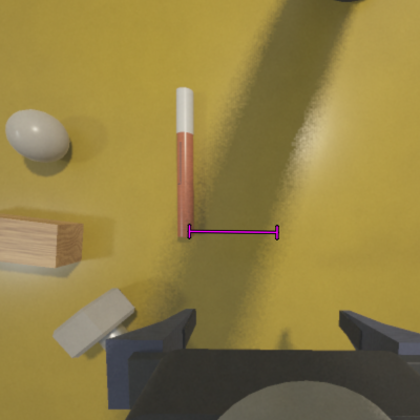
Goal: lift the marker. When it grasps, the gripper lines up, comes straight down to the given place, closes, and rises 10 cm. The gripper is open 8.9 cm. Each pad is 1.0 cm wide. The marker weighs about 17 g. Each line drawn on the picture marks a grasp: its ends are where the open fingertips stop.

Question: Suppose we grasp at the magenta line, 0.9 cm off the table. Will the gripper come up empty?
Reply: Yes.
